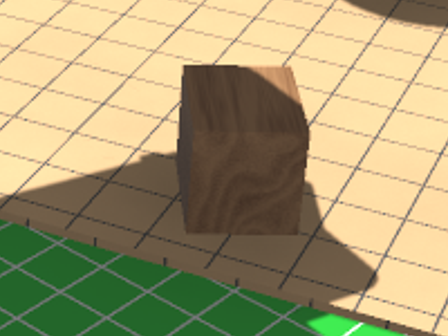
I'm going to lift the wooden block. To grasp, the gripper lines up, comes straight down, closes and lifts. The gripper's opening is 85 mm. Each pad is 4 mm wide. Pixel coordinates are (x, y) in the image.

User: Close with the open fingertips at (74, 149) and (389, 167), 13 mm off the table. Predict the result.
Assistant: It's held firmly, and lifts cleanly.
